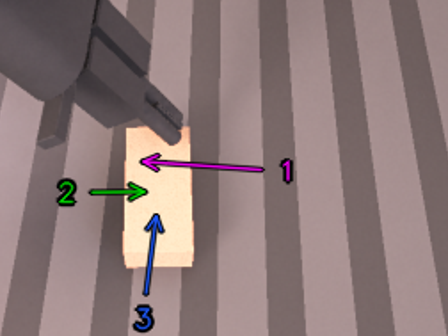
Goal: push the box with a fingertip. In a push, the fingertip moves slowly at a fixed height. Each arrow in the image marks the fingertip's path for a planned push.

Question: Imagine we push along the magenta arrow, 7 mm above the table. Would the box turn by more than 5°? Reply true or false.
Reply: true
